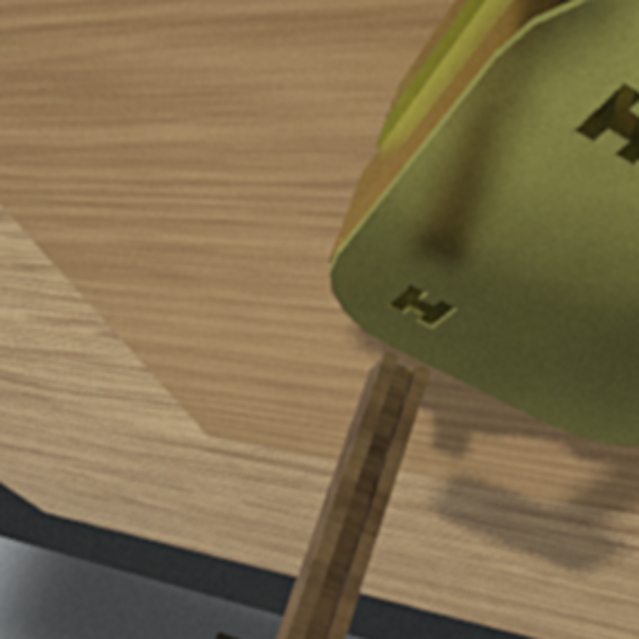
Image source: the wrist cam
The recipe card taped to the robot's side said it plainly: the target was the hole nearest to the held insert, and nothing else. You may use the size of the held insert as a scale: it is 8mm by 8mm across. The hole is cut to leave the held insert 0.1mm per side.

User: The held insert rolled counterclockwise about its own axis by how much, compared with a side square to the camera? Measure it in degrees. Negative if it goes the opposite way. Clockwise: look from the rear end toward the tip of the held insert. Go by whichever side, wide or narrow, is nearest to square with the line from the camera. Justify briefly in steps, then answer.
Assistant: Across its tip, its midline runs from [380, 360] to [419, 377]
Square to the camera, that would run from [379, 362] to [420, 375]
So it's rolled about 12° clockwise
So: -12
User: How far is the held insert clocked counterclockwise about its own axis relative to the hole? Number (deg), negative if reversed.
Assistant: 6
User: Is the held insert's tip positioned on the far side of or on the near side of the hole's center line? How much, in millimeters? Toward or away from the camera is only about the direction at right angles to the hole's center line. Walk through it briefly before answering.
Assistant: Tip at [400, 369], hole at [421, 307]
Gap along the axis ≈ 11.4 mm
Pushed straight in, it lands at [420, 309]
Its miss has a component of 2.8 px to the far side
Scale that way ≈ 3.28 px/mm
Offset = 2.8 / 3.28 = 0.9 mm
So: 0.9 mm to the far side
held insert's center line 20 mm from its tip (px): [363, 478]
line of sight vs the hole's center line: 59°
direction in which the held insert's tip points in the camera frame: [0.33, -0.90, 0.29]
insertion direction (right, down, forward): [0.33, -0.91, 0.26]
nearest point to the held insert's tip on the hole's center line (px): [401, 367]
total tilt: 2°
